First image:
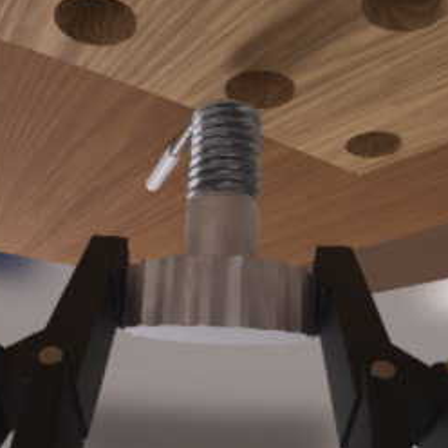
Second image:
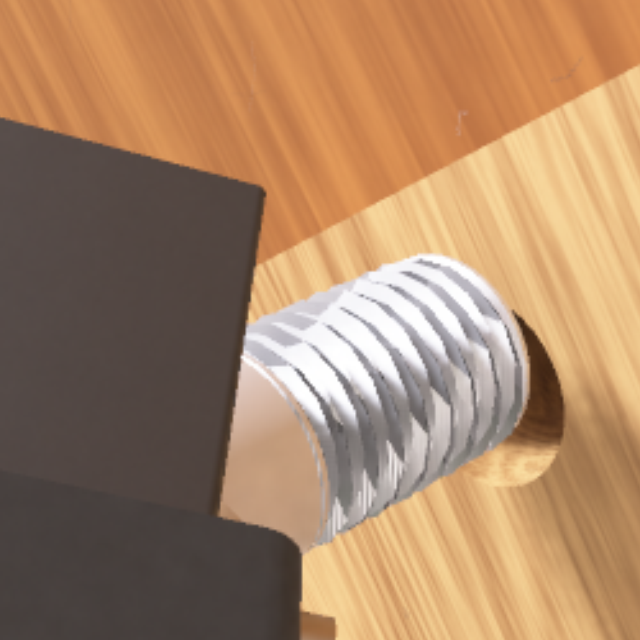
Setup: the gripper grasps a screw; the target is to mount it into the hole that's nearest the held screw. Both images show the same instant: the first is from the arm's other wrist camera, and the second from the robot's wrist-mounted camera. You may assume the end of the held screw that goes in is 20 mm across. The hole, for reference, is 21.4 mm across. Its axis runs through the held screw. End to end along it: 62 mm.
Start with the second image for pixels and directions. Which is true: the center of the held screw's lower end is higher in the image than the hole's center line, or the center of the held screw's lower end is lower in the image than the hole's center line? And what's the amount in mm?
higher, 5 mm

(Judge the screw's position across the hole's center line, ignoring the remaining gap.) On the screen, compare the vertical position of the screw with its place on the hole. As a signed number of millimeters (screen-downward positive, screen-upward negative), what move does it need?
+5 mm

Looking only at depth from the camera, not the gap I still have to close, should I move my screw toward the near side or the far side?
Toward the far side.
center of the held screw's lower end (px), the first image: [227, 115]
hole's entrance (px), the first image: [260, 90]
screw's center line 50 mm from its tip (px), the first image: [219, 290]
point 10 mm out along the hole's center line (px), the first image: [260, 120]
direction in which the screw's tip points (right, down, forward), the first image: [0.04, -0.94, 0.33]
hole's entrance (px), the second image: [480, 390]
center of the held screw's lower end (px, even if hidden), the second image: [452, 351]
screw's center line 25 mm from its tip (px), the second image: [261, 447]
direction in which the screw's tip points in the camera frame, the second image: [0.64, -0.39, 0.67]
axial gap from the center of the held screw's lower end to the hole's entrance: 9 mm
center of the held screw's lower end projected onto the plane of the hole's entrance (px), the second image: [509, 322]
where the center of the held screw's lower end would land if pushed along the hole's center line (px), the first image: [229, 89]
